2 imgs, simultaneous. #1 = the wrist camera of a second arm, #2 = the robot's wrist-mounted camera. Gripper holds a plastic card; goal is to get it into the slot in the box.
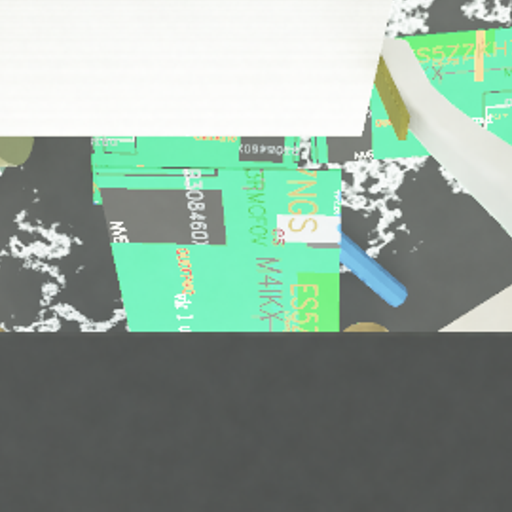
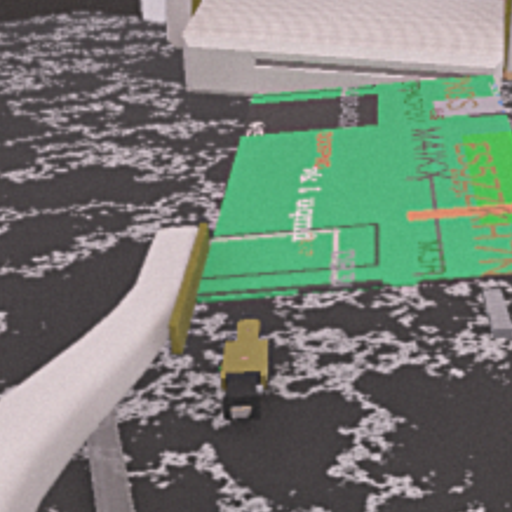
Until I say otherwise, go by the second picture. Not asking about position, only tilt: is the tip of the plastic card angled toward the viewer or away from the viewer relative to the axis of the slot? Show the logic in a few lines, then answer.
Tip at [372, 86]
50 mm back along its center line: [374, 182]
If it were straight, that would be at [345, 209]
The difference has a component of 31.3 px toward the viewer
At about 4.57 px/mm, that's 31.3 / 4.57 = 6.8 mm
Its back end leans asin(6.8 / 50) = 8° that way, so its tip points away from the viewer
Final answer: away

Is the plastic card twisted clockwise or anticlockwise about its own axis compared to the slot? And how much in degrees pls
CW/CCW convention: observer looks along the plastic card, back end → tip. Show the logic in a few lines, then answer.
Across its tip, its midline runs from [259, 95] to [486, 76]
Matched to the slot, that would run from [258, 82] to [486, 89]
So it's rolled about 7° anticlockwise
Final answer: anticlockwise, 7°

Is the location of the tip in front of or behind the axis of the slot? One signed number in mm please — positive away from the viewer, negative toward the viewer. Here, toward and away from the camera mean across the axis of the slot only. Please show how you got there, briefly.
The second picture: tip at [372, 86], slot at [369, 70]
The first picture: tip at [215, 168], slot at [207, 124]
Let g be the gap along the axis, d the offset away from the second picture's camera, and s the offset to the right in the second picture
s ≈ 1.6 mm
In the second picture it looks 3.1 mm out along the axis: 0.45 g + 0.89 d - 0.01 s = 3.1
In the first picture it looks 9.4 mm out along the axis: 0.68 g - 0.71 d - 0.17 s = 9.4
Solving: g = 11.7 mm, d = -2.4 mm
Final answer: -2.4

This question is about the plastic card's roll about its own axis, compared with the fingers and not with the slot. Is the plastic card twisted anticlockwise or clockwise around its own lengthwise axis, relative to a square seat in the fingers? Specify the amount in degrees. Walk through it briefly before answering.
Across its tip, its midline runs from [259, 95] to [486, 76]
Square in the fingers, that would run from [258, 88] to [486, 84]
So it's rolled about 4° anticlockwise
Final answer: anticlockwise, 4°

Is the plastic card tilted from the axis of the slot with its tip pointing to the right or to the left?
left

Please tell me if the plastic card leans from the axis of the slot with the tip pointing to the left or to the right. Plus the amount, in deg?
left, 5°
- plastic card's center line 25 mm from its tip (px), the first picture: [223, 245]
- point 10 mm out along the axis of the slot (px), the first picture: [206, 155]
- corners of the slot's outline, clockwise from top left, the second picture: [257, 59], [482, 75], [482, 82], [257, 66]
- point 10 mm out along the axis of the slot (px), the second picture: [364, 90]
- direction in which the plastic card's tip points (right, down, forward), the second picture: [-0.01, -0.48, 0.88]
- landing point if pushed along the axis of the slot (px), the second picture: [377, 63]
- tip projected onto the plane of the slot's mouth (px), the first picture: [217, 131]

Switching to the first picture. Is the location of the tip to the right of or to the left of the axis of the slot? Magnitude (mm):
right, 2.1 mm

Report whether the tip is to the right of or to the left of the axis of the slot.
right
